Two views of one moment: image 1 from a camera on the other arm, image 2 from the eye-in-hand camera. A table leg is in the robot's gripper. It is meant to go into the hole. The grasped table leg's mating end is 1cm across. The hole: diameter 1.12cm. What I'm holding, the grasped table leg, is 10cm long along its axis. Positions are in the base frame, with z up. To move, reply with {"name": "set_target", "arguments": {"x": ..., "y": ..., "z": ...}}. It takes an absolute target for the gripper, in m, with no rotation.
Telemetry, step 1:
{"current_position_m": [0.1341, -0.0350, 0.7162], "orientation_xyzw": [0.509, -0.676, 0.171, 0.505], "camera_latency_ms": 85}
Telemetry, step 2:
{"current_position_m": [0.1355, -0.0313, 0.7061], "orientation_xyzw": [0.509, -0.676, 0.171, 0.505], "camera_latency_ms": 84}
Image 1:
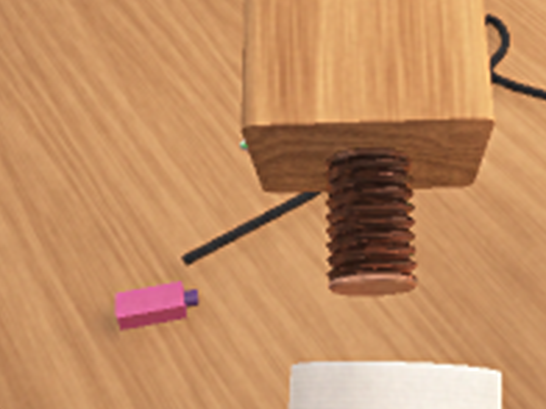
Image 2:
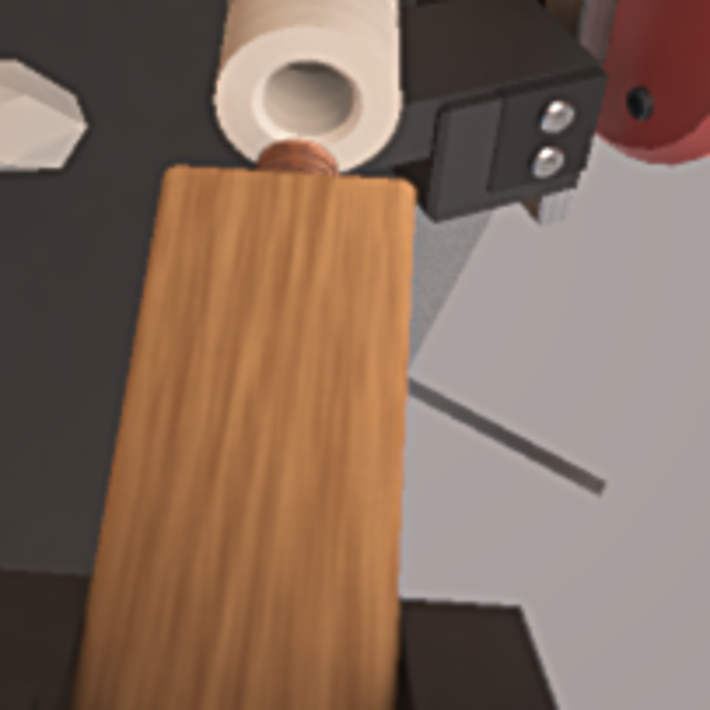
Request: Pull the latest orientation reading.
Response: [0.509, -0.676, 0.171, 0.505]

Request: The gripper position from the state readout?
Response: [0.1355, -0.0313, 0.7061]

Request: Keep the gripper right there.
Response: {"name": "set_target", "arguments": {"x": 0.1355, "y": -0.0313, "z": 0.7061}}
